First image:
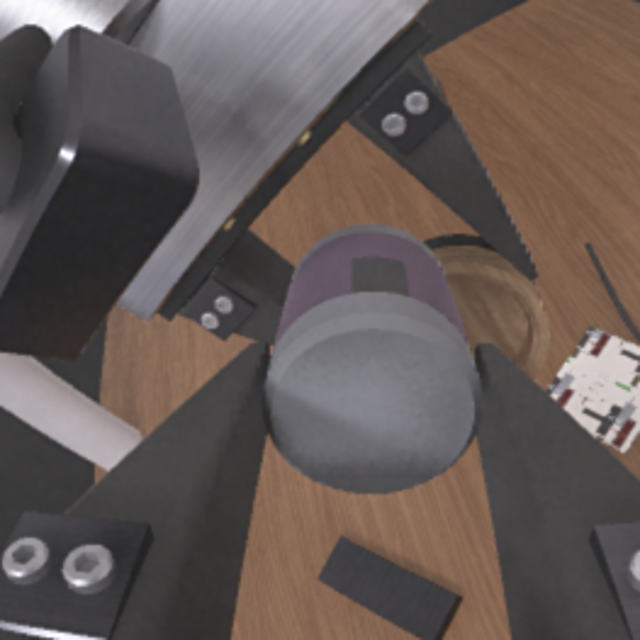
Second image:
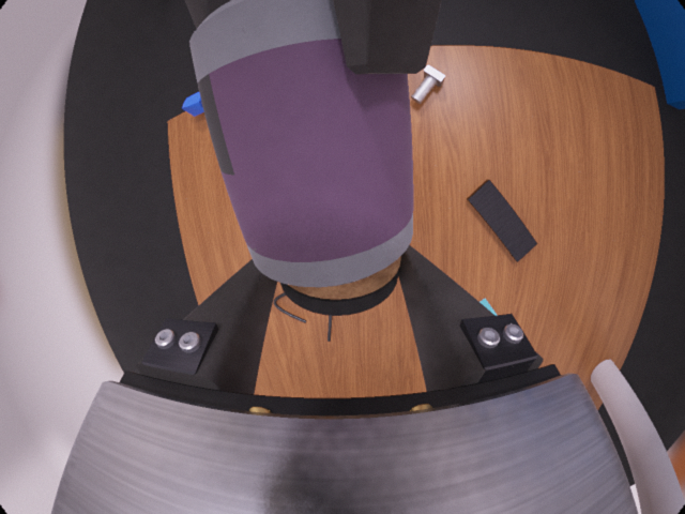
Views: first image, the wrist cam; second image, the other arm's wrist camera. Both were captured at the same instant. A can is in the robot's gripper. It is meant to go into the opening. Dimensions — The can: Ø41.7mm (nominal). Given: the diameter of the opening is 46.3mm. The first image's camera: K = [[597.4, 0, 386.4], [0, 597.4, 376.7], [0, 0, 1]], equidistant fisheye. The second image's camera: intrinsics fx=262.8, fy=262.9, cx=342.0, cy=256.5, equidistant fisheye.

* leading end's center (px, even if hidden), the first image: (369,297)
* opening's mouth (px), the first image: (461,344)
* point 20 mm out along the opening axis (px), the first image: (464,381)
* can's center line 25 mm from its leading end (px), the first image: (370,343)
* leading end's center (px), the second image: (331,237)
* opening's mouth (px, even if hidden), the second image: (337,229)
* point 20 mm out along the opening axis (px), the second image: (335,185)
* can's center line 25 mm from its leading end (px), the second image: (314,141)
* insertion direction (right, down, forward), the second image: [0.02, 0.79, 0.61]
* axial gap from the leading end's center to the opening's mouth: 21.1 mm
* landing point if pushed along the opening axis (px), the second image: (334,294)
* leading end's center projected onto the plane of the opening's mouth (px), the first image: (375,264)
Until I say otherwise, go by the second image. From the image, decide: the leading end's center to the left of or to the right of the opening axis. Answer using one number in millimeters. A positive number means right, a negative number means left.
-2.0
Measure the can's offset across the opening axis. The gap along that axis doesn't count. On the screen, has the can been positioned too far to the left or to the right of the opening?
It has been positioned too far to the left.
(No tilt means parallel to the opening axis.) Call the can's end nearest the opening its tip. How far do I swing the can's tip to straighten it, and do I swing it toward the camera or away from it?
2°, away from the camera
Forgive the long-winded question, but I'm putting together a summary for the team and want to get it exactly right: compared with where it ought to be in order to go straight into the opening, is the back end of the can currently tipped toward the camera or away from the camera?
Away
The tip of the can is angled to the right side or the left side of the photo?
It is angled to the right side.
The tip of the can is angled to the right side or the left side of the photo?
It is angled to the right side.
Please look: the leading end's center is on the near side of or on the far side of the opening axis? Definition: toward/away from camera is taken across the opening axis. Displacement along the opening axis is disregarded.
near side
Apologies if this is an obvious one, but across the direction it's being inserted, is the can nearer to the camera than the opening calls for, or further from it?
nearer
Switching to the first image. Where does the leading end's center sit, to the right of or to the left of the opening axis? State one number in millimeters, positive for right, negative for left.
-26.6
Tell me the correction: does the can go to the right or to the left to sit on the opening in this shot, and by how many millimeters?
To the right, 26.6 millimeters
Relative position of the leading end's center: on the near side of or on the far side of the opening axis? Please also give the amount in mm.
near side, 27.2 mm
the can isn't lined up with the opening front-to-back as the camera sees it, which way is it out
forward, toward the camera
